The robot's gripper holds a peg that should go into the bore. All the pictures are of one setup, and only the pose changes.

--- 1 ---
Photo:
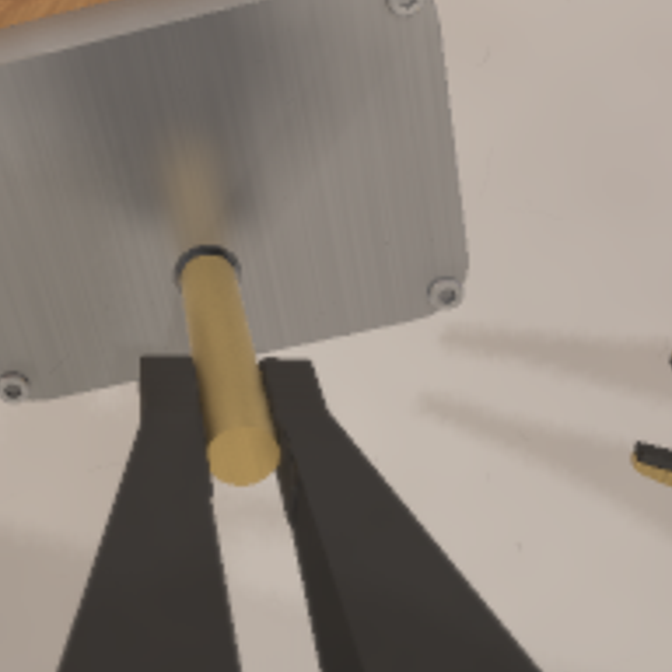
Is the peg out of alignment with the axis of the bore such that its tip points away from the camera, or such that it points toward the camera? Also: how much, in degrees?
0°
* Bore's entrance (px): [207, 274]
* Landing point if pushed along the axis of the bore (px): [207, 274]

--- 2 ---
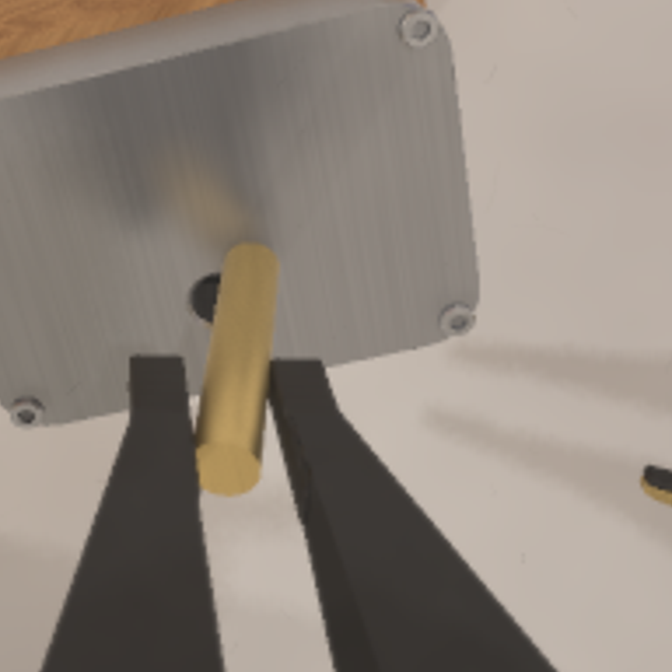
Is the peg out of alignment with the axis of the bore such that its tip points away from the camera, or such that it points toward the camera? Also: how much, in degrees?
Toward, 3°
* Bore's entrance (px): [220, 301]
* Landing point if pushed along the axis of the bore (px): [250, 262]

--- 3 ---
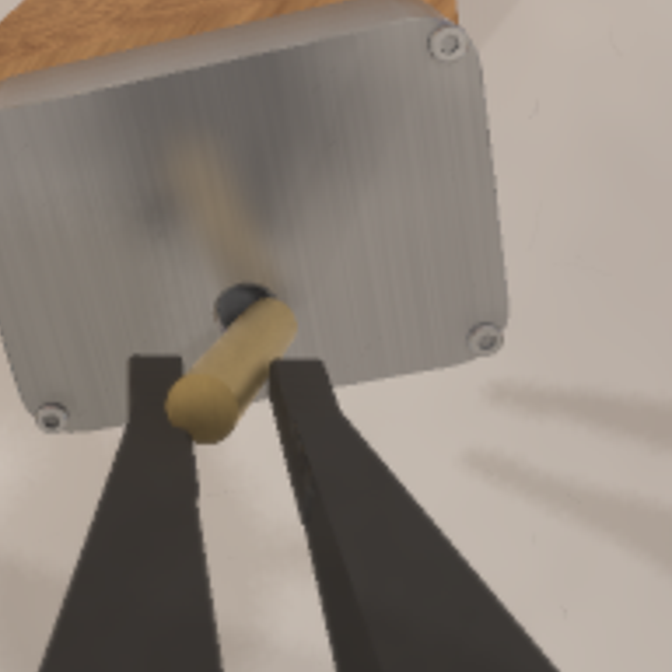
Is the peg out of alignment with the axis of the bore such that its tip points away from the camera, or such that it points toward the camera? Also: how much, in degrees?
Away, 17°
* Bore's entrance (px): [246, 312]
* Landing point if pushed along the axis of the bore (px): [267, 317]

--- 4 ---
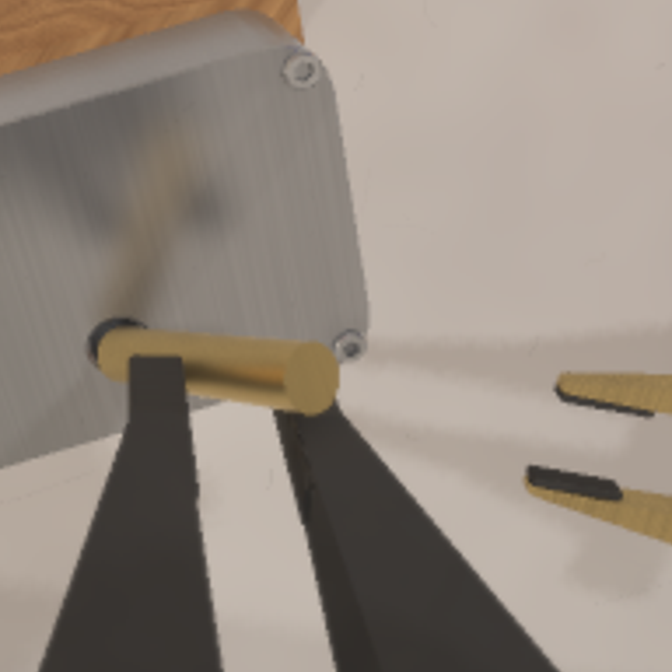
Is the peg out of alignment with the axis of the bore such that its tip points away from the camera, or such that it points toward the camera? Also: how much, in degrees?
Away, 21°
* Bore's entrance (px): [119, 345]
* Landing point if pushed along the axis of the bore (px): [119, 345]

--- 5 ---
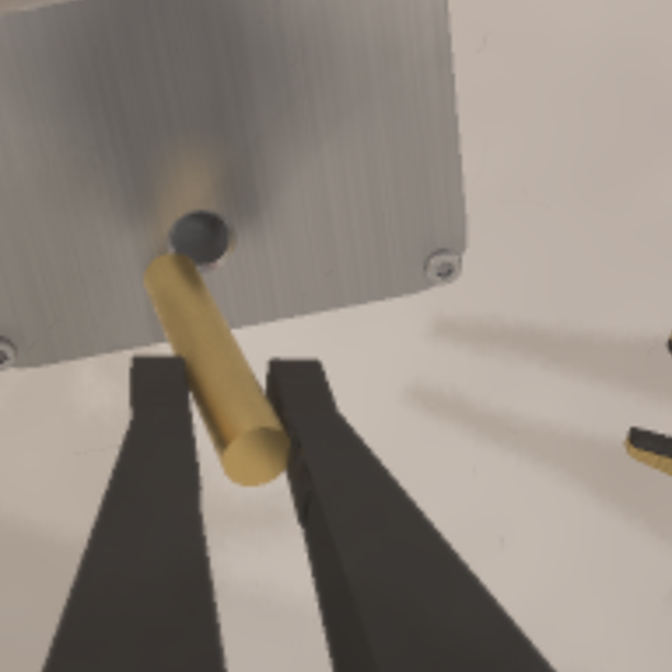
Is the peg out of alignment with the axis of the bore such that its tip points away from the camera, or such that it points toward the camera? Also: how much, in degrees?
Toward, 3°
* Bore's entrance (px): [201, 241]
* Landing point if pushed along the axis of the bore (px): [170, 274]

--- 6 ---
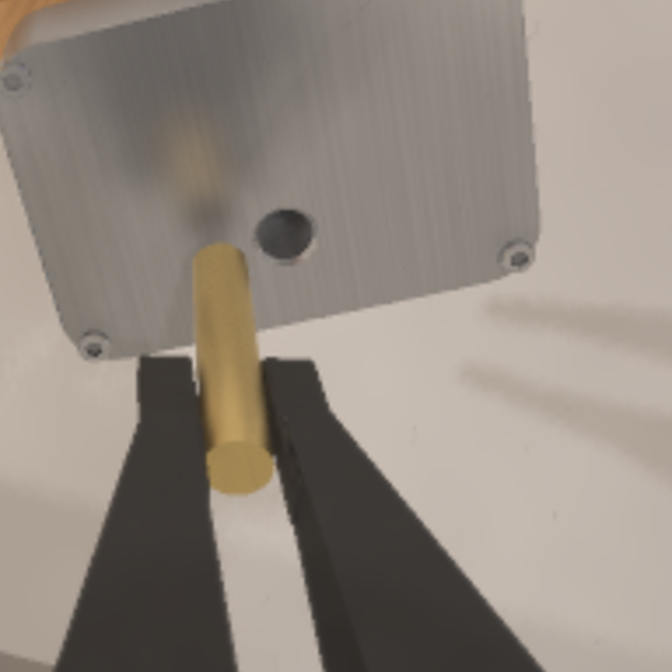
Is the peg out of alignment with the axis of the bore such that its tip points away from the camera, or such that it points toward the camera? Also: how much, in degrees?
Toward, 3°
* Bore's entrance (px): [285, 237]
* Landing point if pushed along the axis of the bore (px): [214, 241]

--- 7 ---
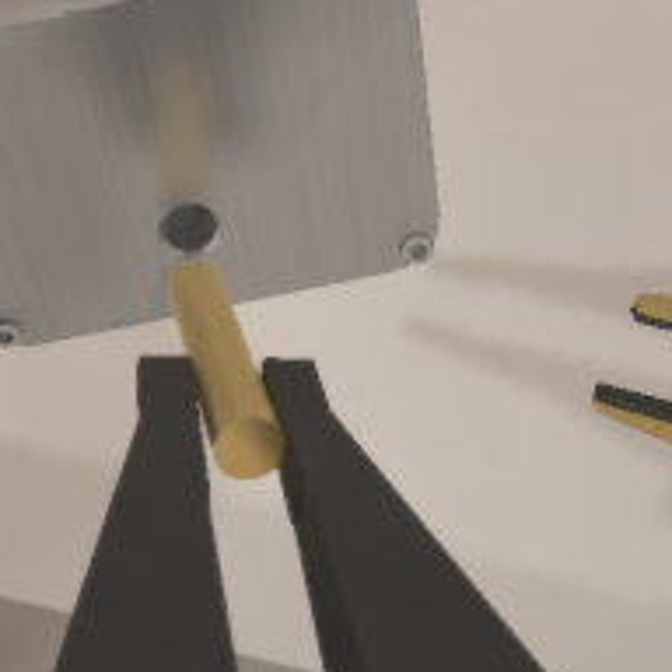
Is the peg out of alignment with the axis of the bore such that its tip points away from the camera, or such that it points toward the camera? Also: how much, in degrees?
Away, 8°
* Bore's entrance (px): [189, 230]
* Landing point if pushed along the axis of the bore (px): [189, 246]
